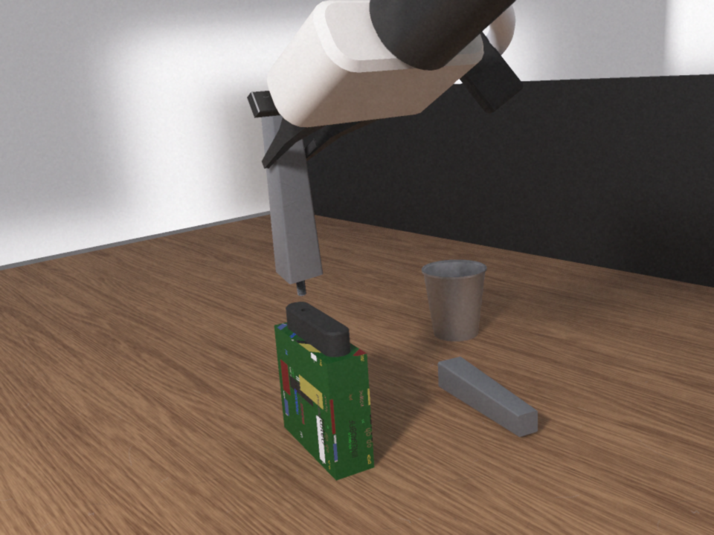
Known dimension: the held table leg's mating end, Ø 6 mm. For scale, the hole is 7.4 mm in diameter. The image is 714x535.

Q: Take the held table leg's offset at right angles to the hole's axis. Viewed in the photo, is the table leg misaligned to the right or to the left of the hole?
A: Left
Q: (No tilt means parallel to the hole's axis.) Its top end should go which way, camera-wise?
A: Away from the camera.
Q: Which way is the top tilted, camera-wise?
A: Toward the camera.
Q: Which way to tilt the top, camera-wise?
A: Away from the camera.
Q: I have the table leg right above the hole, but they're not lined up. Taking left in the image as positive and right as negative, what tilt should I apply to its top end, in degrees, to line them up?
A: -2°
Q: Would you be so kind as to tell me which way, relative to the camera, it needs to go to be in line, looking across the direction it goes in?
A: Away from the camera
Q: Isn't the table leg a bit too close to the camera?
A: Yes
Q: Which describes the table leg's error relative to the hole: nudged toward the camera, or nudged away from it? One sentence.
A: It's nudged toward the camera.
